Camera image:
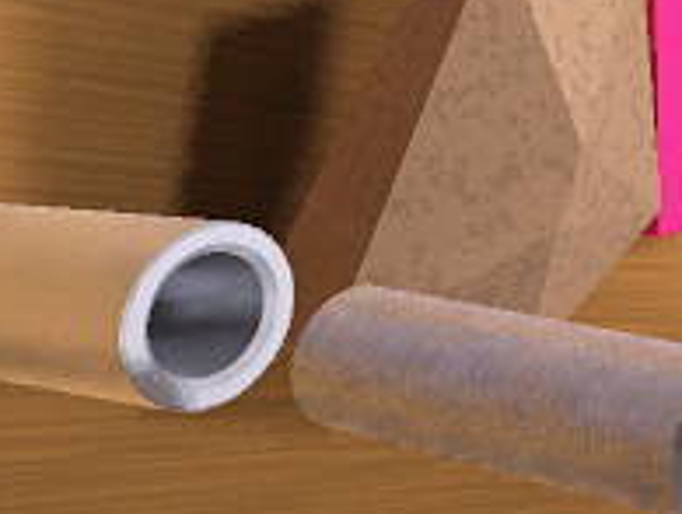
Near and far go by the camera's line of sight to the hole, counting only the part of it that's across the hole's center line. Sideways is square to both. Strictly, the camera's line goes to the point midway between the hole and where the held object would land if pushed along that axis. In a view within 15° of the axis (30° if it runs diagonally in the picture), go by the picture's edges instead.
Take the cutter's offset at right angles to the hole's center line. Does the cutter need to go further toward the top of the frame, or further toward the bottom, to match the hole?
Further toward the top
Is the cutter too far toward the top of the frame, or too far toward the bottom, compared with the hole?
Too far toward the bottom
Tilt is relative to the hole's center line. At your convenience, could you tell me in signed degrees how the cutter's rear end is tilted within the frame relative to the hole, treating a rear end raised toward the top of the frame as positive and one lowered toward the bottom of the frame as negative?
-3°
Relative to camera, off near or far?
Near
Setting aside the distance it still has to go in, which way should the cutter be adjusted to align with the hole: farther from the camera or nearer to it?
Farther
